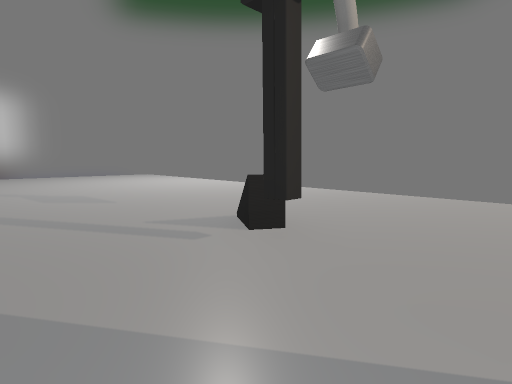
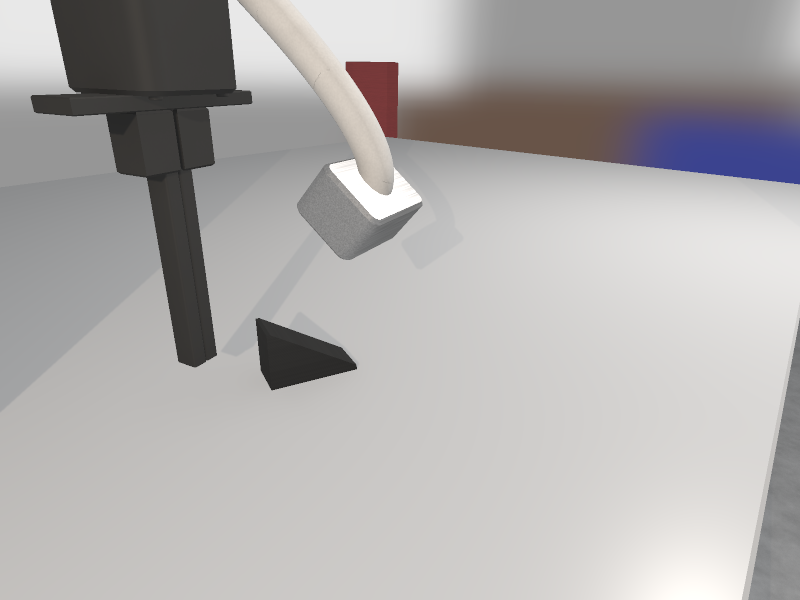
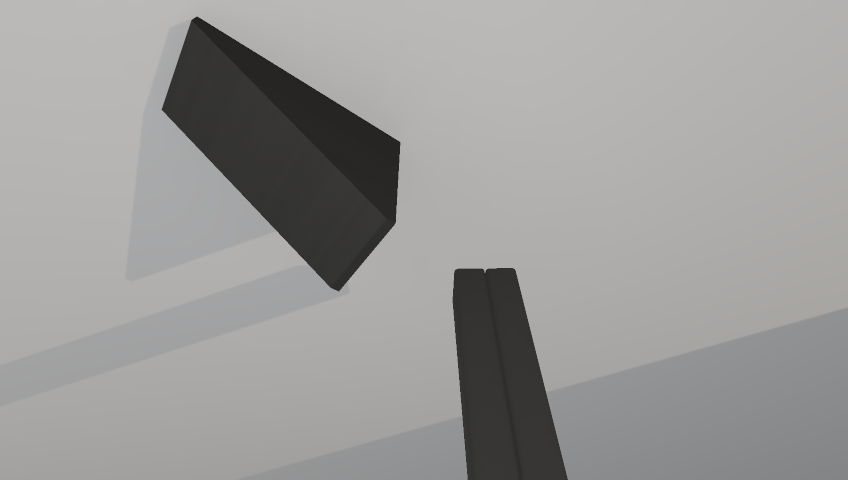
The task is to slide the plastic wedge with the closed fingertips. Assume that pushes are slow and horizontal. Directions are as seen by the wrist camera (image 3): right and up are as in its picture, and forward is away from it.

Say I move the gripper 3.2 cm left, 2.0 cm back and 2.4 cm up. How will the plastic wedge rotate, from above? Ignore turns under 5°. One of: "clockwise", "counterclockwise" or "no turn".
counterclockwise
